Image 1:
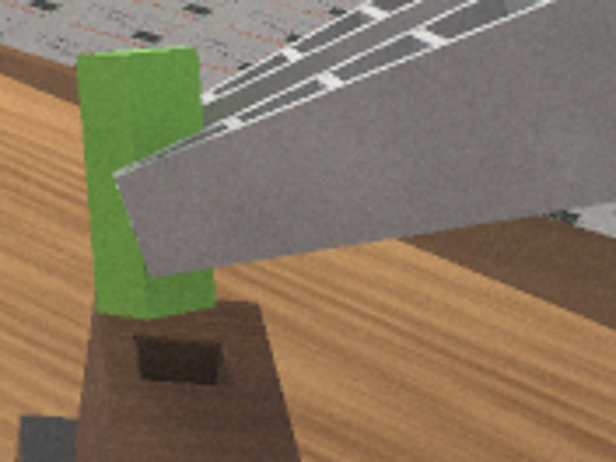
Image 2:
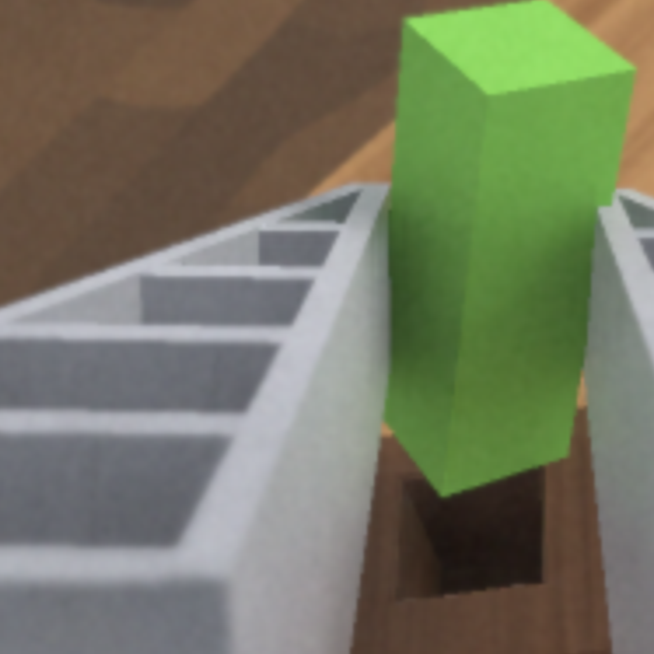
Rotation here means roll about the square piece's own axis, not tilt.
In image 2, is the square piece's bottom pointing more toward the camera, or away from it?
away
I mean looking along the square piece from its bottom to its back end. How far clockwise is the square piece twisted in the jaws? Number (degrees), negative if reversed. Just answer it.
31
